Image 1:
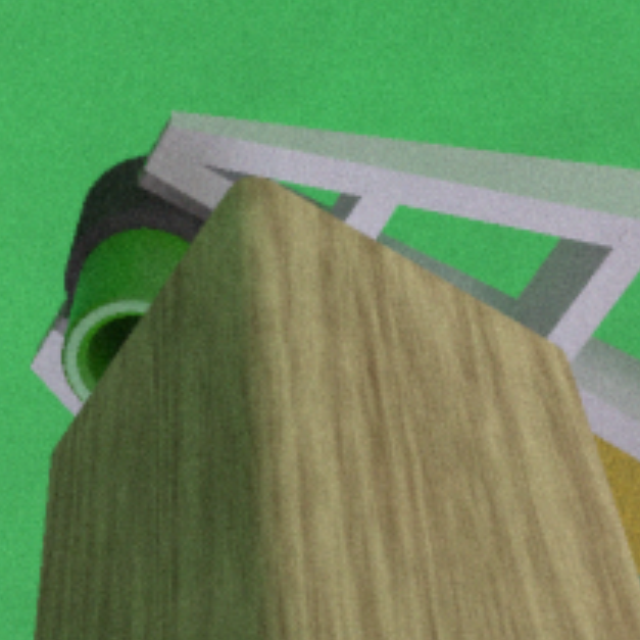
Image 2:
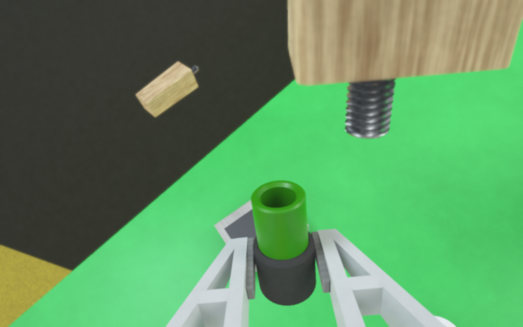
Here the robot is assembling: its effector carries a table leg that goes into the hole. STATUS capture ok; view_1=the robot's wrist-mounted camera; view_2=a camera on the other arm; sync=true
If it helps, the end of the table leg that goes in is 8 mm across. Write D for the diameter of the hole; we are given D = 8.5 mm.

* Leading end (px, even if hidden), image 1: (296, 325)
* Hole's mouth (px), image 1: (134, 362)
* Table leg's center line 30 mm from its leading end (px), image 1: (320, 559)
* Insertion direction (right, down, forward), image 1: [0.05, -0.46, 0.89]
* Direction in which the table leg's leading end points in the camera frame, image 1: [0.01, -0.46, 0.89]
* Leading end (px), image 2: (366, 130)
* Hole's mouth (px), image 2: (277, 194)
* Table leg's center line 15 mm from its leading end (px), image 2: (374, 44)
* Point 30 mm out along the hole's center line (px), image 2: (263, 60)
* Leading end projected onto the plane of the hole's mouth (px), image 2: (362, 202)
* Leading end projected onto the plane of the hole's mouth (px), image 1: (294, 234)

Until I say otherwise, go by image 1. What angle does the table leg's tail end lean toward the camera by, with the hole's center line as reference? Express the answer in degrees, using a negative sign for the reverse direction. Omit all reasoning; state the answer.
0.2

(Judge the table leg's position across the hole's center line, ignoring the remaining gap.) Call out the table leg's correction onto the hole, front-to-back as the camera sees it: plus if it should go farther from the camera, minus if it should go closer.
+13 mm

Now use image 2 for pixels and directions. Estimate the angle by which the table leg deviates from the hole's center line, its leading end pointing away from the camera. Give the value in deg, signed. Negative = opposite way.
1.8
